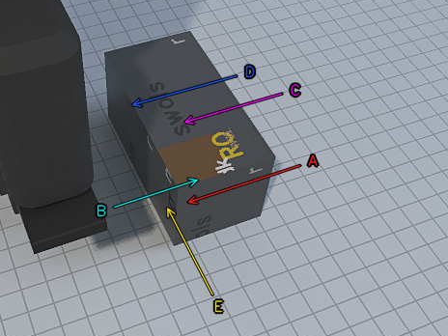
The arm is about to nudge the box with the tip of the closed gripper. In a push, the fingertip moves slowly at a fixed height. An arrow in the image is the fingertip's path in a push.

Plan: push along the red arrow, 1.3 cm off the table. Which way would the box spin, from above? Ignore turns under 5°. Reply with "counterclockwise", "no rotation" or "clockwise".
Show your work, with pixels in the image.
The push goes from (300, 165) to (188, 202).
In the image, it goes mostly left.
The center of mass is at (182, 134). Projected to the push's height, it's at (181, 145).
The push's line passes below the center of mass.
Pushing left, below the center of mass, turns it clockwise.
Answer: clockwise
